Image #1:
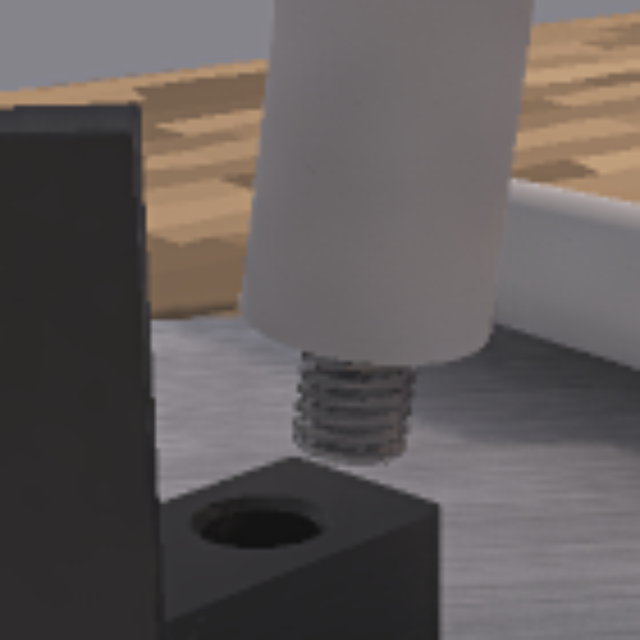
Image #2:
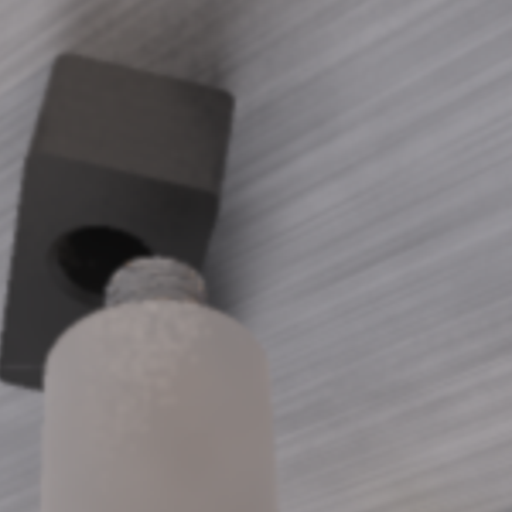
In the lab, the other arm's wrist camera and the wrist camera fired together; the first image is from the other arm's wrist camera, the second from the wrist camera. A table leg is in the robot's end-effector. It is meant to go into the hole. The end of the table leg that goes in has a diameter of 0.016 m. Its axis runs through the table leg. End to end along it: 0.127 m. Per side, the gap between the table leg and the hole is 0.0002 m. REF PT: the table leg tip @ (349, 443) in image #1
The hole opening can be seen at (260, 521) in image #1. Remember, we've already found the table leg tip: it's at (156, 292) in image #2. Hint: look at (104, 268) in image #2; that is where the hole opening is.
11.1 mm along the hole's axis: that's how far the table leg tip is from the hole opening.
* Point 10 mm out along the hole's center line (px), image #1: (258, 453)
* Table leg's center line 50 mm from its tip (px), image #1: (394, 82)
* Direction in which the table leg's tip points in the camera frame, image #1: [-0.09, 0.90, 0.43]
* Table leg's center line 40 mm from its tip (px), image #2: (159, 498)
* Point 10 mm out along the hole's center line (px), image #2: (95, 312)
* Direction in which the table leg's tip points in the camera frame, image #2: [-0.02, -0.78, 0.63]
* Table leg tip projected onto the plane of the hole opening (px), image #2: (165, 243)
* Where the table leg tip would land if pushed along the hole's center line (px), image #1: (349, 519)
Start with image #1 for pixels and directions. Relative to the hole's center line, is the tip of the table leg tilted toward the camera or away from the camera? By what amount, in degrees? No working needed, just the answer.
Away, 4 deg
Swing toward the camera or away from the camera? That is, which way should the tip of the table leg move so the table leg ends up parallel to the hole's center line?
Toward
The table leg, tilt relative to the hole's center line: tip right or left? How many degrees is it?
Left, 7 deg
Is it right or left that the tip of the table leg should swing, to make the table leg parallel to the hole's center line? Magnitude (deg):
Right, 7 deg
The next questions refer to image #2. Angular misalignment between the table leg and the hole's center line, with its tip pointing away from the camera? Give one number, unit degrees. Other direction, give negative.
2
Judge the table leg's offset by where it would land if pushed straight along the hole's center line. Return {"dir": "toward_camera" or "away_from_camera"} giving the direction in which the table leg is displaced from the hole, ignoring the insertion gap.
{"dir": "toward_camera"}
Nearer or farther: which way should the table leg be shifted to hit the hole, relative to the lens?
Farther
